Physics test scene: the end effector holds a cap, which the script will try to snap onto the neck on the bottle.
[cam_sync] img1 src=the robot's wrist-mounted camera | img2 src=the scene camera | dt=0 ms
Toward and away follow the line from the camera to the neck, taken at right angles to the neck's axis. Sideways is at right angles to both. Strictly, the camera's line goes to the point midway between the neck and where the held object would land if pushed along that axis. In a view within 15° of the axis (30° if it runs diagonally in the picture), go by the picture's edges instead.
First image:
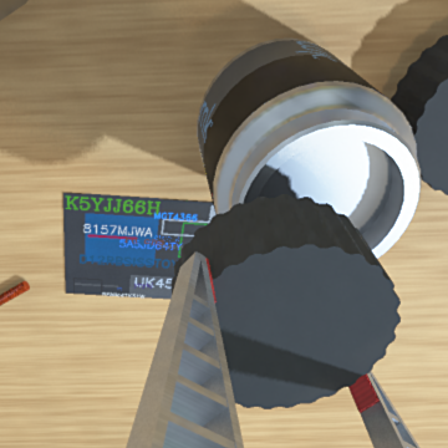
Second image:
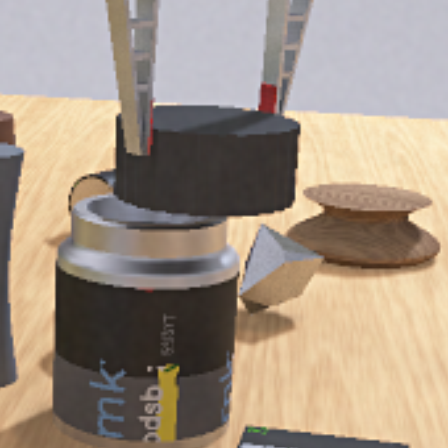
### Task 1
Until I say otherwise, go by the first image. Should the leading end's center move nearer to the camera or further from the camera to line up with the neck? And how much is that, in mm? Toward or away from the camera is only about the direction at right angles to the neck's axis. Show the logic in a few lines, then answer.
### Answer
The first image: leading end at (266, 282), neck at (327, 212)
The second image: leading end at (203, 196), neck at (150, 209)
Let g be the gap along the axis, d the offset away from the first image's camera, and s the offset to the right in the first image
s ≈ -22.6 mm
In the first image it looks 8.6 mm out along the axis: 0.56 g + 0.82 d + 0.11 s = 8.6
In the second image it looks 4.5 mm out along the axis: 0.98 g + 0.09 d + 0.2 s = 4.5
Solving: g = 8.5 mm, d = 7.7 mm
Answer: nearer, 7.7 mm
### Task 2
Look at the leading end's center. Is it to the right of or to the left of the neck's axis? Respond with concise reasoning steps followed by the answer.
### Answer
Leading end at (266, 282), neck at (327, 212)
Gap along the axis ≈ 8.5 mm
Pushed straight on, it lands at (261, 265)
Its miss has a component of 82.2 px to the left
Scale that way ≈ 3.64 px/mm
Offset = 82.2 / 3.64 = 22.6 mm
Answer: left
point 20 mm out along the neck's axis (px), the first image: (350, 251)
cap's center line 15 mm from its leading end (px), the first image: (278, 315)
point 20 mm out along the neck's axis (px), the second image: (153, 146)
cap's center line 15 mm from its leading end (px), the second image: (206, 148)
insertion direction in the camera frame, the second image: [-0.04, 0.95, 0.31]
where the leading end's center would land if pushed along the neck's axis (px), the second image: (202, 224)
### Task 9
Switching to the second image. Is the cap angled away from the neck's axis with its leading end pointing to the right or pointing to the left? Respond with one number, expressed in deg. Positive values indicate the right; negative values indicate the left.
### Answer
0
